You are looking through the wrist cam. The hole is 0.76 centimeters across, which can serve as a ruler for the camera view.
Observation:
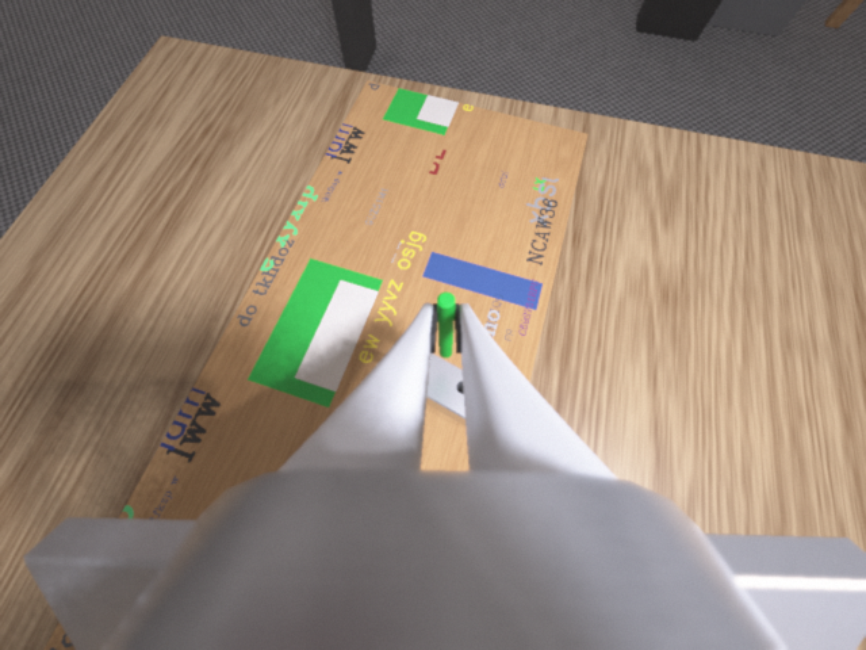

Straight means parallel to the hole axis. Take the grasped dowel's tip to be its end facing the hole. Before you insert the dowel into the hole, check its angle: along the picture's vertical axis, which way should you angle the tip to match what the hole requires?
Up

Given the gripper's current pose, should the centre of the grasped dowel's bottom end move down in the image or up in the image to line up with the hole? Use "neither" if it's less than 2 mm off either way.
Down

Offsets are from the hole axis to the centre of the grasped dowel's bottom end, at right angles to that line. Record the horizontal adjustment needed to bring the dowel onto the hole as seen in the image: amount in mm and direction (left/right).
11 mm right

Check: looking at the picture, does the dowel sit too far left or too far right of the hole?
Too far left

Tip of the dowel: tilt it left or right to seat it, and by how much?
Left by 2°

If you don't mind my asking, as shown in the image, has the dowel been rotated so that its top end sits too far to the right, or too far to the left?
Its top end sits 2° too far to the left.

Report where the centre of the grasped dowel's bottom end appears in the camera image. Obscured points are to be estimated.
[445, 352]

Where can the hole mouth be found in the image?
[462, 387]

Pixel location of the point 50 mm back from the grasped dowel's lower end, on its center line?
[446, 309]

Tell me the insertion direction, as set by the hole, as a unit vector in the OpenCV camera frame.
[-0.01, 0.36, 0.93]

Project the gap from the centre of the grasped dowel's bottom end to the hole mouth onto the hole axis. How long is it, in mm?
Can't tell exactly from nearly end-on: roughly 26 to 49 mm. A side view would help.

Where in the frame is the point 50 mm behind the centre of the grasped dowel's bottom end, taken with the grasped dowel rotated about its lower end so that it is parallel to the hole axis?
[451, 314]

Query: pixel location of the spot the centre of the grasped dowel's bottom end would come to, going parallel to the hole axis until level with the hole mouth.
[443, 368]

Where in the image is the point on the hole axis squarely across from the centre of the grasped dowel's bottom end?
[468, 374]

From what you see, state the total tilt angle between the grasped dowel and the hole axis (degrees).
4°
